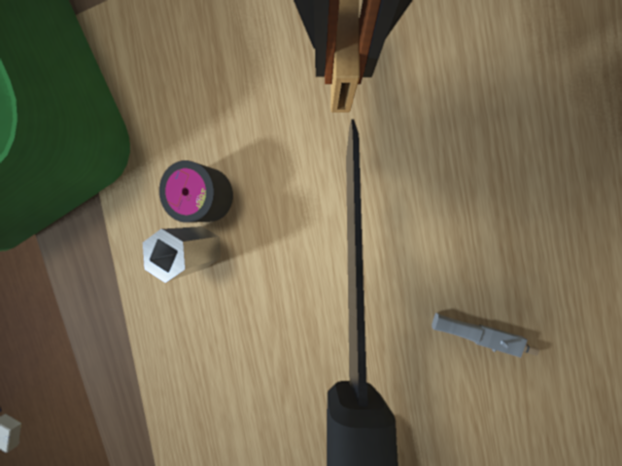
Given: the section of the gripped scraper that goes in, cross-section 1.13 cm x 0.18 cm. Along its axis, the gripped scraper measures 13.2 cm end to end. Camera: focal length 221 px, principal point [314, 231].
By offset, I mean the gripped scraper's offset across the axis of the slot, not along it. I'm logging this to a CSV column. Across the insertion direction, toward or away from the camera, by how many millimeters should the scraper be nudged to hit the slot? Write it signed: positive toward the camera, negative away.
1.8
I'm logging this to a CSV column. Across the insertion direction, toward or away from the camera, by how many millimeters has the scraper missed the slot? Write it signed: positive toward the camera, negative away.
-1.8
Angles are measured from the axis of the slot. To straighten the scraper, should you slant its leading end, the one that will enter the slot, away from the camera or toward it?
toward
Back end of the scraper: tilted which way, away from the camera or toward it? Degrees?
Toward the camera, 11°
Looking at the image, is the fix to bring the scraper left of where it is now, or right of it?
The fix is to bring it left.
